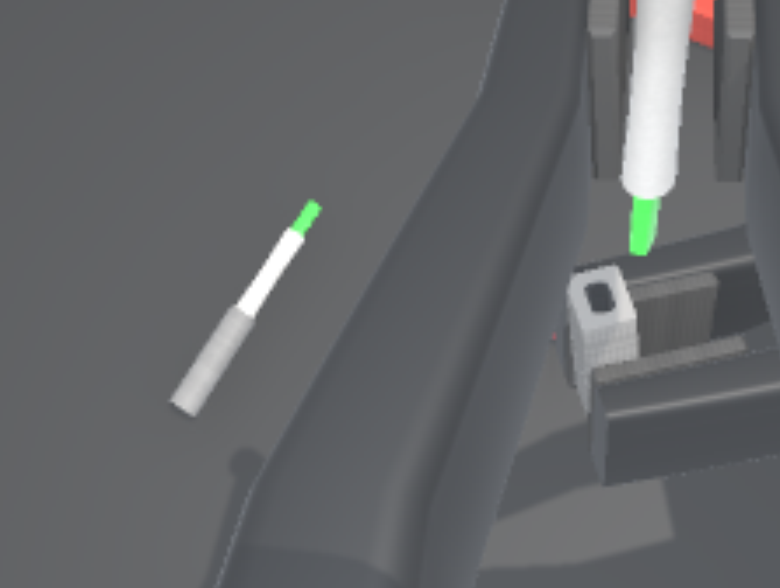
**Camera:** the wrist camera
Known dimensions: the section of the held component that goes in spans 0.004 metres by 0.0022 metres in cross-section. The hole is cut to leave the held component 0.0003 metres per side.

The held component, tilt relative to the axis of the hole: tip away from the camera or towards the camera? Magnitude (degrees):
Away, 1°
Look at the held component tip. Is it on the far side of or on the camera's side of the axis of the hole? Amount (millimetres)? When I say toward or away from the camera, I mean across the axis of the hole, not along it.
Camera's side, 2.3 mm
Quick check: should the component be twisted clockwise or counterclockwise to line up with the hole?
counterclockwise
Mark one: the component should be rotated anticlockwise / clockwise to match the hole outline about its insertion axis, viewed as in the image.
anticlockwise
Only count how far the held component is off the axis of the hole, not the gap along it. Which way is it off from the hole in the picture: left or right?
Right
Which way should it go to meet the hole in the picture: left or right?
Left
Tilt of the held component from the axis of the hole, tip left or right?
Left
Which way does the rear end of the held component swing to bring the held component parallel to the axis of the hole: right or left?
Left
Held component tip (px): (642, 242)
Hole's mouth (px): (600, 297)
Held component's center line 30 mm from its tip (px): (661, 46)
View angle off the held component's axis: 39°
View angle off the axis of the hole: 37°
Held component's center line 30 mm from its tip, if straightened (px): (637, 44)
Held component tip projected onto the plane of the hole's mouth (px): (644, 310)
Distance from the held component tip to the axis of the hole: 5.8 mm
